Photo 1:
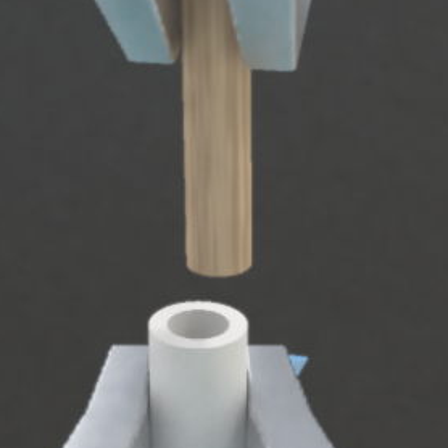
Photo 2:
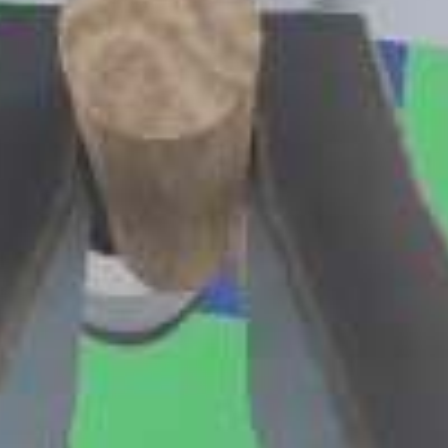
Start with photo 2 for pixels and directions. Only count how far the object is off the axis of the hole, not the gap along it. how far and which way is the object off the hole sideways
3.9 mm right
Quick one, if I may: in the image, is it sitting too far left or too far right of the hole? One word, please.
right
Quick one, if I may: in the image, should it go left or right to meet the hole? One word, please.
left
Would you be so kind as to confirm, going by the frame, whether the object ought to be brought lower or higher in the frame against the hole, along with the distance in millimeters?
Higher, 3.6 mm
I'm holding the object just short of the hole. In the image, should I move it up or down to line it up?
up
